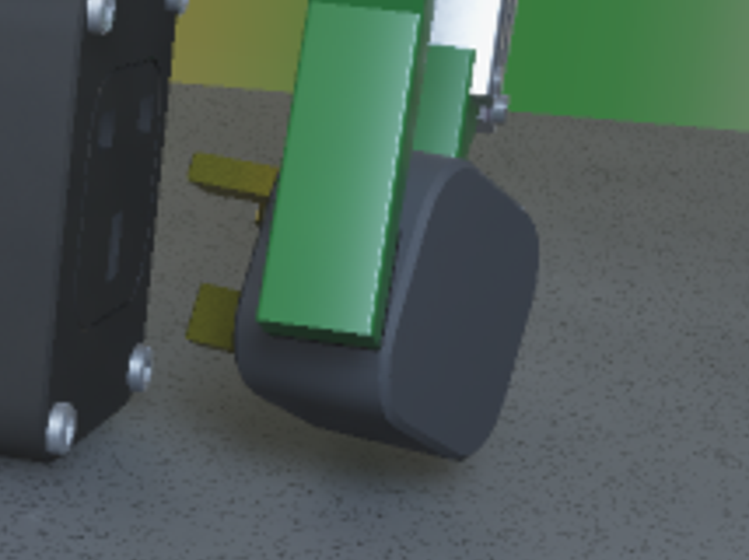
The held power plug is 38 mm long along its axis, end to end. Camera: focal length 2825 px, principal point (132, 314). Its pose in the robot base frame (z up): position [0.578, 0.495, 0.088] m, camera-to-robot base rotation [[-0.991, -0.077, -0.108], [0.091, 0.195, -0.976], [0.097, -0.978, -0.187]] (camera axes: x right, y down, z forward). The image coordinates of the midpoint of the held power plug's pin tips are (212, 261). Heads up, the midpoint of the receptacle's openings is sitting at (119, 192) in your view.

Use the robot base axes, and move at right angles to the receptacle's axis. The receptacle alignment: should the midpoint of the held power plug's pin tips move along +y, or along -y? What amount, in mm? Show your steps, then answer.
Move down in the image ≈ -7.6 mm, along [0.05, 0.15, -0.99]
Move farther from the camera ≈ -4.2 mm, along [-0.32, -0.93, -0.16]
y: -7.6 × 0.15 + -4.2 × -0.93 = 2.8 mm
Answer: +y, 2.8 mm
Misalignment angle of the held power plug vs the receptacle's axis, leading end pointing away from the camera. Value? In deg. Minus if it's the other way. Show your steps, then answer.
If it were straight, the held power plug would be seen about 79° from end-on
It's seen about 62° from end-on
Its back end leans 79 - 62 = 17° closer to the camera, so its leading end points farther from the camera
Answer: 17
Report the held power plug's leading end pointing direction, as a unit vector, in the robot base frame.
[0.80, -0.60, 0.01]
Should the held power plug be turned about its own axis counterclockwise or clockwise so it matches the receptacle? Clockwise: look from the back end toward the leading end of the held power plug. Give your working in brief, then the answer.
Across its leading end, its midline runs from (188, 341) to (236, 181)
Matched to the receptacle, that would run from (202, 343) to (222, 177)
So it's rolled about 21° clockwise
Answer: counterclockwise
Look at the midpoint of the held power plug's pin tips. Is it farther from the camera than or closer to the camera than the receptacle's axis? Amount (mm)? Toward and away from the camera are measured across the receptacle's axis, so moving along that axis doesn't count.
farther, 4.2 mm
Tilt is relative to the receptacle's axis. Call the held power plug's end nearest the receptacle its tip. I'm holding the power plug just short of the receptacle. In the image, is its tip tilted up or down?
Up
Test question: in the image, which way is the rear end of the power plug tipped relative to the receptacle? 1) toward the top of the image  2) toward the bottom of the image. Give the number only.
2
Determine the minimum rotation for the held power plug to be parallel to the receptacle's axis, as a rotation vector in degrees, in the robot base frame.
[0, 1, 18]
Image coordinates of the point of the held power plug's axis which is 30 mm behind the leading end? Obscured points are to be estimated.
(410, 303)
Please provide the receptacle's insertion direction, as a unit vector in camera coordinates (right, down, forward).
[-0.97, -0.14, 0.22]
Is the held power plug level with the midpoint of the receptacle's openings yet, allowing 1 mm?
no
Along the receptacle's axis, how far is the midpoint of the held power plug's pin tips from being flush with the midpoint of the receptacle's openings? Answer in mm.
13.1 mm
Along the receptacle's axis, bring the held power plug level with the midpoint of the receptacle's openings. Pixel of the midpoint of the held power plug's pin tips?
(119, 248)
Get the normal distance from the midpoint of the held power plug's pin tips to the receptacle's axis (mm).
8.7 mm
